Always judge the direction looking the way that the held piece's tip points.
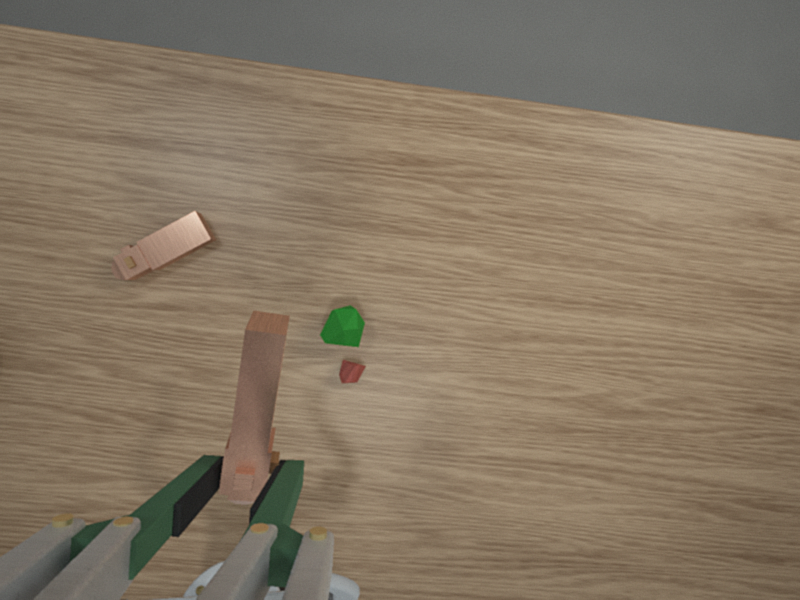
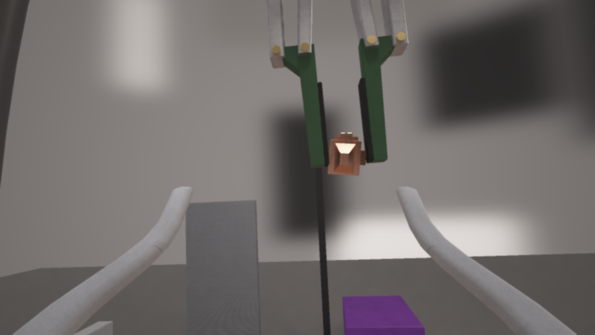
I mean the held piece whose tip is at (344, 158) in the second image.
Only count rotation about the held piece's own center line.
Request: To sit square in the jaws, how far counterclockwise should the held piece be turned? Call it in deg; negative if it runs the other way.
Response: -8
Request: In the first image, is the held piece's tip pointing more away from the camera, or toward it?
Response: away
